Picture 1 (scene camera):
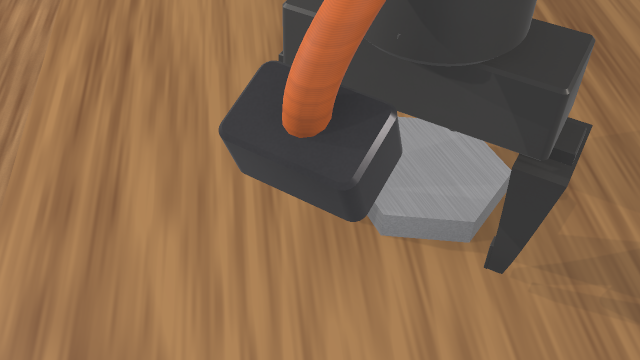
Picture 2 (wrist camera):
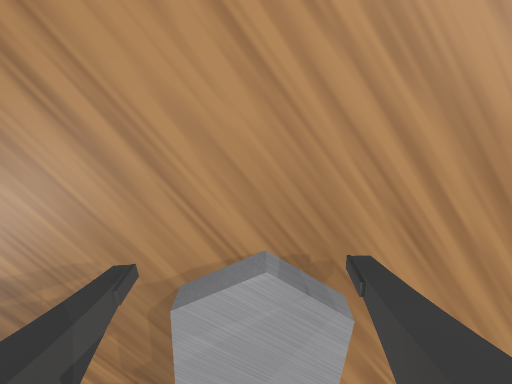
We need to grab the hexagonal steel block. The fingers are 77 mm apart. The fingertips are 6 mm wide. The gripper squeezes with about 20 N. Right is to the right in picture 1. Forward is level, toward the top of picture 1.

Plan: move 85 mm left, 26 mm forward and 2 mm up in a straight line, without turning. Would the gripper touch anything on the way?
No
